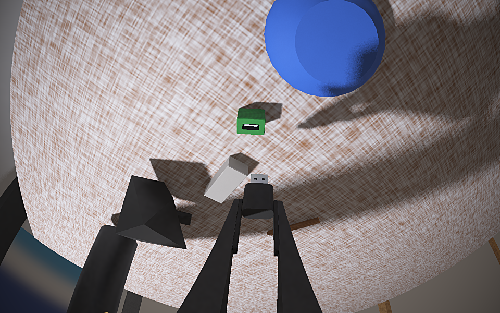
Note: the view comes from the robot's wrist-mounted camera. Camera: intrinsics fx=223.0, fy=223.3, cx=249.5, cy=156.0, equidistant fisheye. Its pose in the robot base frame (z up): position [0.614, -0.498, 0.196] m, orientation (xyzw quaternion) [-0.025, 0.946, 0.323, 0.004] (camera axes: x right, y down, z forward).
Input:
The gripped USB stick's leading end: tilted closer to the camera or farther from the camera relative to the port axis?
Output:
Farther

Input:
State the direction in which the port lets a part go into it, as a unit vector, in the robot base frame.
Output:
[0.00, 0.00, -1.00]

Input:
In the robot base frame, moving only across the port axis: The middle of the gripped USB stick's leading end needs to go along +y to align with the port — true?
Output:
No

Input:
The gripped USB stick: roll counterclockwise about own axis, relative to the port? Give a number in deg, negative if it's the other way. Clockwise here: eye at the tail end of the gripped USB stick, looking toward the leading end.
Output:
2

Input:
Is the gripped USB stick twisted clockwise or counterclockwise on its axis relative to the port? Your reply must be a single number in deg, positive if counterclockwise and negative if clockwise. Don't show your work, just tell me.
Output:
2

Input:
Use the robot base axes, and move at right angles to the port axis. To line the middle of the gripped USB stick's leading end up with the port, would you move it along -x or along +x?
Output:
+x

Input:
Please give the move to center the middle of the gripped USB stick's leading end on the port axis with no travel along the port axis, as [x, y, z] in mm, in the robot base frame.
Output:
[7.7, -22.8, 0.0]

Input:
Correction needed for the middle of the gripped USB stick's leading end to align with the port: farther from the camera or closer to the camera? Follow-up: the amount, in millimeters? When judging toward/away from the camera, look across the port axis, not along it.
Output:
23.1 mm closer
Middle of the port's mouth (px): [250, 127]
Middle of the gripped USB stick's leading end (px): [259, 176]
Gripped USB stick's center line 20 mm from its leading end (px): [258, 196]
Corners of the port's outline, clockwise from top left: [242, 123], [259, 124], [259, 130], [242, 129]
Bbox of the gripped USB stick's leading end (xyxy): [250, 173, 268, 179]
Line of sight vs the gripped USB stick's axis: 38°
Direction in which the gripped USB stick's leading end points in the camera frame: [0.06, -0.54, 0.84]
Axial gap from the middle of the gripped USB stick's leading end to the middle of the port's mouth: 28.3 mm
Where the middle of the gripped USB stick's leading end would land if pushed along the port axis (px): [259, 152]
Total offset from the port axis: 24.0 mm
